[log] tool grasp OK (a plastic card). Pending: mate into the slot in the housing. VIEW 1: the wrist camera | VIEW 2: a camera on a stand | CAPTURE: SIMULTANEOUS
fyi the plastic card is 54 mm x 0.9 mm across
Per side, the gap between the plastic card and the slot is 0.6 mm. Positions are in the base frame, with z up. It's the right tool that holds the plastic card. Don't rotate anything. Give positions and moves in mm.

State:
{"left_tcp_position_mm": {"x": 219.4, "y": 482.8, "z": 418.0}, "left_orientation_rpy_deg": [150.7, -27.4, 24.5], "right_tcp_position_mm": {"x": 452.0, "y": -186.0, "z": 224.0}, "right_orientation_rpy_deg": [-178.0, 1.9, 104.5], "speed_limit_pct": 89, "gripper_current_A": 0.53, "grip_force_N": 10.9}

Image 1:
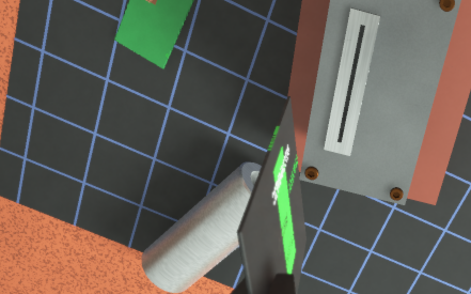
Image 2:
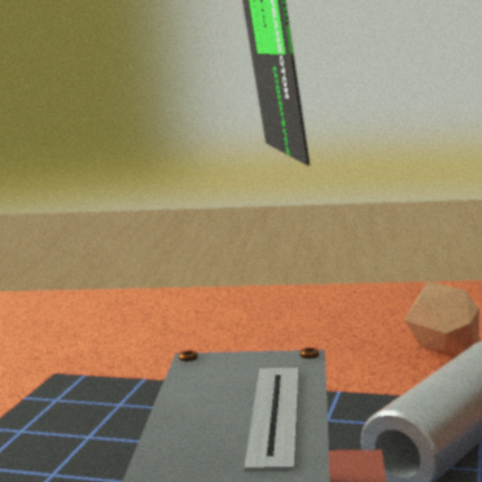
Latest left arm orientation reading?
[150.7, -27.4, 24.5]
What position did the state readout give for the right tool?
{"x": 452.0, "y": -186.0, "z": 224.0}
